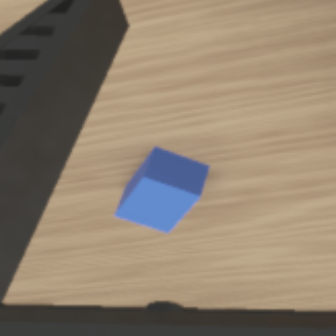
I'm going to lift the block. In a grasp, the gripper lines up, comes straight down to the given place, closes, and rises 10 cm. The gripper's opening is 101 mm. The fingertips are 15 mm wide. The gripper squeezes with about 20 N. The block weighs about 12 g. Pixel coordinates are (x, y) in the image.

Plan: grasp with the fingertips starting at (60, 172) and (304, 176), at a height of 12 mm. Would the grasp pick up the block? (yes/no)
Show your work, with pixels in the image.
Way in: clear.
The fingers overlap it by 2 mm from their tips.
They meet a corner or a slope.
That's too steep for friction to hold.
Answer: no
